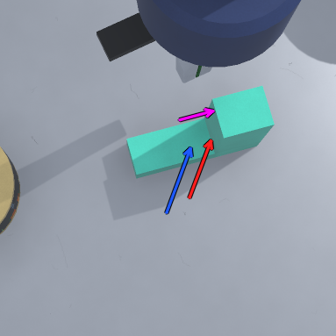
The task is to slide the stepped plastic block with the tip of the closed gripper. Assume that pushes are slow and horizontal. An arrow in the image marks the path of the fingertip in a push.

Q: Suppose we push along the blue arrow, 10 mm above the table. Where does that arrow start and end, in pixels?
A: From (166, 212) to (190, 148)

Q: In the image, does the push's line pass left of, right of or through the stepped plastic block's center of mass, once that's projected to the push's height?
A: Left of it

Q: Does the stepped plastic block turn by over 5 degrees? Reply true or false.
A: true
